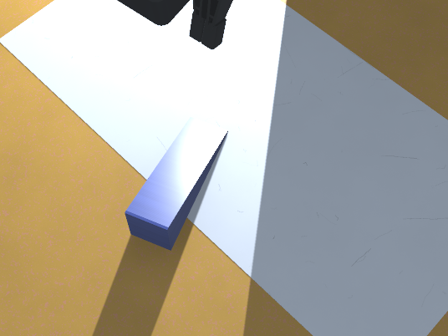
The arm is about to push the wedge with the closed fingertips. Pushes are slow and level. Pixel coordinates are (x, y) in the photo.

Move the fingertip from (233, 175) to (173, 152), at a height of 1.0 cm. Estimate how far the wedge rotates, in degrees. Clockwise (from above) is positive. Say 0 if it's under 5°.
-39
